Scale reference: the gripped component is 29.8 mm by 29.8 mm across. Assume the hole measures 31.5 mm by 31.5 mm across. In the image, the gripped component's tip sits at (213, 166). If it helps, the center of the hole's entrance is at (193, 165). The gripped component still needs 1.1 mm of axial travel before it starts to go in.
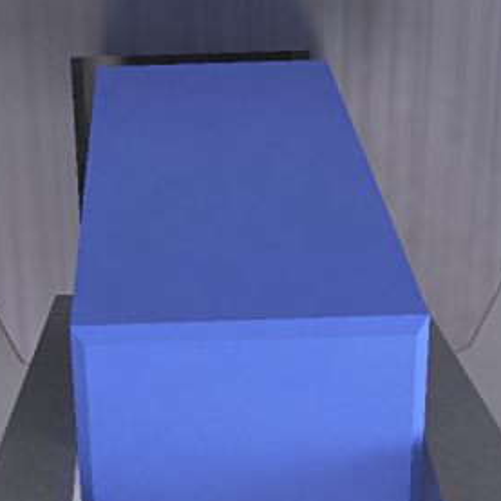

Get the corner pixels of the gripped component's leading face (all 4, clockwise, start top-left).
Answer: (107, 72), (316, 66), (313, 255), (116, 261)
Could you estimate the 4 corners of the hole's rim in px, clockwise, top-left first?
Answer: (70, 57), (310, 50), (307, 266), (82, 273)
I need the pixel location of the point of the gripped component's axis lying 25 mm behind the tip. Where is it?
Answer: (223, 245)
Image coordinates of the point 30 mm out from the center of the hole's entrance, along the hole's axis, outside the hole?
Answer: (201, 262)
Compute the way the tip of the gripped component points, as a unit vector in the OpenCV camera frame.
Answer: [-0.02, -0.39, 0.92]
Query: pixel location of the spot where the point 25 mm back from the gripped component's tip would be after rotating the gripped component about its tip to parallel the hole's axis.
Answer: (223, 245)
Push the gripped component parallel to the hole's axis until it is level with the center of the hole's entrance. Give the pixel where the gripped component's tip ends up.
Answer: (213, 163)
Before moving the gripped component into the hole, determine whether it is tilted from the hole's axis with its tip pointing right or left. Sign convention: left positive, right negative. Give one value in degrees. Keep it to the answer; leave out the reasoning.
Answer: 0
